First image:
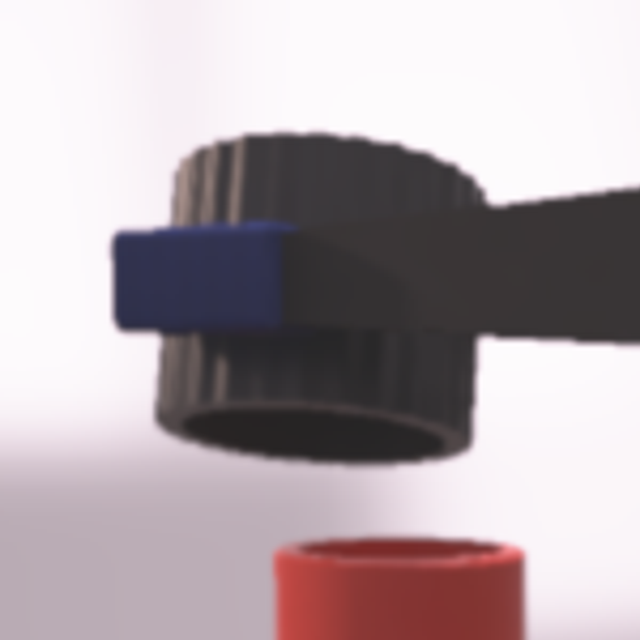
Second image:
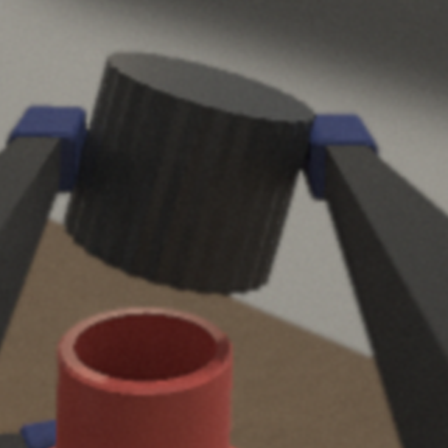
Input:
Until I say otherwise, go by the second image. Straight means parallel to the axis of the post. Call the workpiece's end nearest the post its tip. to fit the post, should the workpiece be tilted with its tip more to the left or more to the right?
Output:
right
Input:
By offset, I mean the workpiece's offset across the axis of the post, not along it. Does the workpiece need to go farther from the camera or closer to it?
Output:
Closer to the camera, by 10 mm.
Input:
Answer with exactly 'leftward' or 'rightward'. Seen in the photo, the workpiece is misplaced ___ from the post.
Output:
rightward
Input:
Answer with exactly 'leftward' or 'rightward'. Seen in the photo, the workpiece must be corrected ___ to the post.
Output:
leftward
